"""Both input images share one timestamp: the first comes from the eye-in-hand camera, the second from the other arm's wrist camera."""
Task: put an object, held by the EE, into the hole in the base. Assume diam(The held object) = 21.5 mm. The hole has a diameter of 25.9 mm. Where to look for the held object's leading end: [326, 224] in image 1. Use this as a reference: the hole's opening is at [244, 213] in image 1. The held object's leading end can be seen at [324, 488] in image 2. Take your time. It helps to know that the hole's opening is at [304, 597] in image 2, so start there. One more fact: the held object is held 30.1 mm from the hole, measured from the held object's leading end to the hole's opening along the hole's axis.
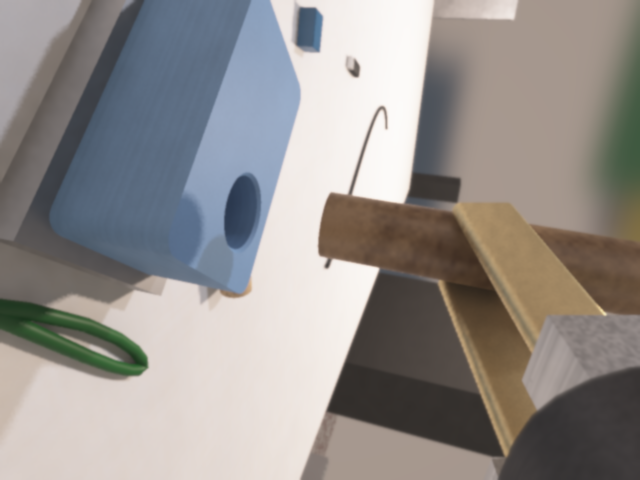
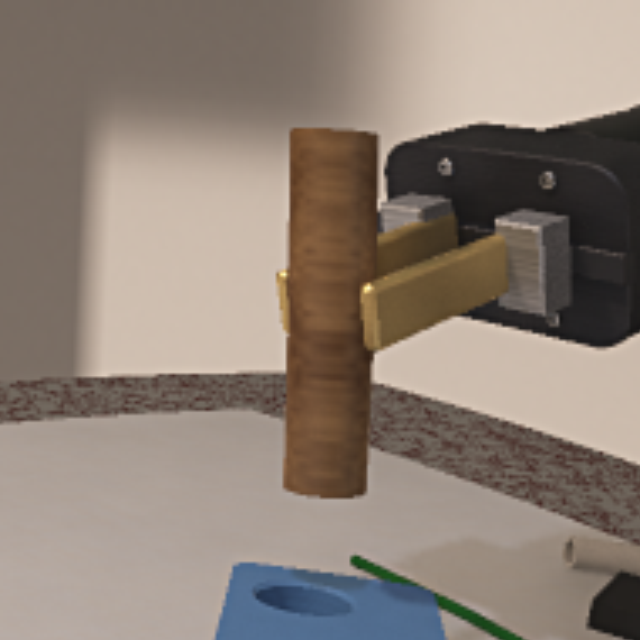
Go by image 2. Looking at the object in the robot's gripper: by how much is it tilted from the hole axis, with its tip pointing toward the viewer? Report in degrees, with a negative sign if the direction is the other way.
0
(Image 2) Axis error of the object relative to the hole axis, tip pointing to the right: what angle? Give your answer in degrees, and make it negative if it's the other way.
+4
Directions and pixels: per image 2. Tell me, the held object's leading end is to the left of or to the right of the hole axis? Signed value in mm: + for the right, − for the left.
+1.7
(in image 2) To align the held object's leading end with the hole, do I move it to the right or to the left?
Left
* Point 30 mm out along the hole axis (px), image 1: [327, 226]
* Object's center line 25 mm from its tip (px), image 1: [403, 238]
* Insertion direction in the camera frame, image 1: [-0.95, -0.16, 0.25]
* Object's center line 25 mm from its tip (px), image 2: [328, 393]
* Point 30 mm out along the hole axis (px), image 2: [317, 488]
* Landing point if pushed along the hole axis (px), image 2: [311, 598]
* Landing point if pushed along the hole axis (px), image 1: [242, 211]
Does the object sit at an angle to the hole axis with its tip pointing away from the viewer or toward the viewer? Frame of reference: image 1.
Toward
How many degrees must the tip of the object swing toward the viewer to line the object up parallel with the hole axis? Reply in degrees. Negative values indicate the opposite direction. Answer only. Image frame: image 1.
-3
